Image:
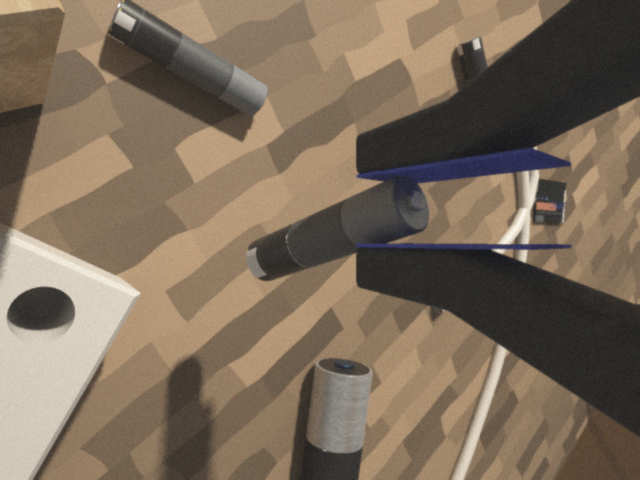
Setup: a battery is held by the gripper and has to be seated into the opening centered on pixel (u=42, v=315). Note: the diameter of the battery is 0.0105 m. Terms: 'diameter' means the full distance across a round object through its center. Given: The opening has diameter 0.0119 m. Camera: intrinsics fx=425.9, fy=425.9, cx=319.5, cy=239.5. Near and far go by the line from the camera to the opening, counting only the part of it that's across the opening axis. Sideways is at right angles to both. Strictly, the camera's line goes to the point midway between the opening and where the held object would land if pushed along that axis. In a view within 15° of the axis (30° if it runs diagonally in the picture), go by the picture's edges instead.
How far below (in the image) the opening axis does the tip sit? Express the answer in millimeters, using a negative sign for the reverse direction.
-34.6
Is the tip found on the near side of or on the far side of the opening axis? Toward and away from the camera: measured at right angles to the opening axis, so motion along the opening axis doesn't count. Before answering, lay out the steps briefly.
Tip at (263, 260), opening at (42, 315)
Gap along the axis ≈ 11.8 mm
Pushed straight in, it lands at (243, 255)
Its miss has a component of 127.6 px to the far side
Scale that way ≈ 4.21 px/mm
Offset = 127.6 / 4.21 = 30.3 mm
Answer: far side
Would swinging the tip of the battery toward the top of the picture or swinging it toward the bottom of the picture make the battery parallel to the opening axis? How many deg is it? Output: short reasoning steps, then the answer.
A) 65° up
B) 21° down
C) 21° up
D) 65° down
Tip at (263, 260)
30 mm back along its center line: (353, 225)
If it were straight, that would be at (339, 278)
The difference has a component of 53.7 px toward the top of the picture
At about 5.09 px/mm, that's 53.7 / 5.09 = 10.6 mm
Its rear end leans asin(10.6 / 30) = 21° that way, so its tip points toward the bottom of the picture
Answer: C
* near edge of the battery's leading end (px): (247, 249)
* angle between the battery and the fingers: 15°
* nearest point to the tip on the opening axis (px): (44, 329)
